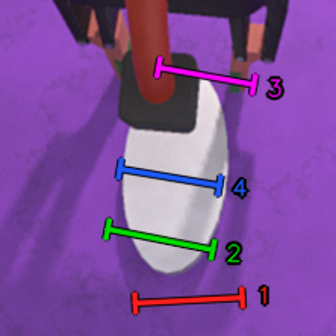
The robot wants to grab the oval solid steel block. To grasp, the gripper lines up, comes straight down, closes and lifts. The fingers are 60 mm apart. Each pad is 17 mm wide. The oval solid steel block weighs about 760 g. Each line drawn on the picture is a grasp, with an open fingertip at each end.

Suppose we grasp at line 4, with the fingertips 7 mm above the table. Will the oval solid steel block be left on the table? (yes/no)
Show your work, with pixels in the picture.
Open fingertips: (119, 168) and (219, 185)
Way in: a finger hits the oval solid steel block at (223, 166).
Answer: yes
